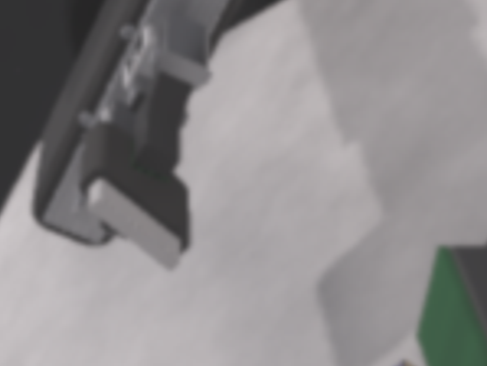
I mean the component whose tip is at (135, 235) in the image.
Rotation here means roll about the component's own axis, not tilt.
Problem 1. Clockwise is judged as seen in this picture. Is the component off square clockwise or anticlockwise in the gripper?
Clockwise
